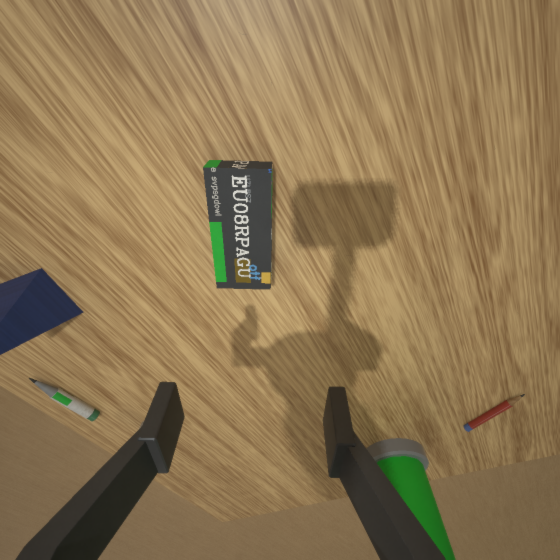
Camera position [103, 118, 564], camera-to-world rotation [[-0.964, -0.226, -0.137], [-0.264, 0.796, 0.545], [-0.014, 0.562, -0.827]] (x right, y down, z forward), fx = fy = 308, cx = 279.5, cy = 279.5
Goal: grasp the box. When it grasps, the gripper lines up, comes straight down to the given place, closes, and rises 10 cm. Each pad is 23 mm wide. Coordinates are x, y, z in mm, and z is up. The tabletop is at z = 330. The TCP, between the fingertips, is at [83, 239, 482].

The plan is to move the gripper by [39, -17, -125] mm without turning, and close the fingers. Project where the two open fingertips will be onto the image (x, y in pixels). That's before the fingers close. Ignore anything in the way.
[176, 226] and [263, 228]

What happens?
The fingers miss it, and close on air.

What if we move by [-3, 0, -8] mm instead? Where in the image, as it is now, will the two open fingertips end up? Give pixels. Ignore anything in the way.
[192, 385] and [328, 389]

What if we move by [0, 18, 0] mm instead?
[177, 422] and [312, 426]

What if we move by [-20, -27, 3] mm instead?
[234, 375] and [395, 379]

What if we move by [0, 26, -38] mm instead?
[195, 368] and [303, 371]

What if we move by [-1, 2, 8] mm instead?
[178, 421] and [328, 425]

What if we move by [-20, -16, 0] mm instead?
[231, 385] and [382, 389]

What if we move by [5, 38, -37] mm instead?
[184, 381] and [289, 383]
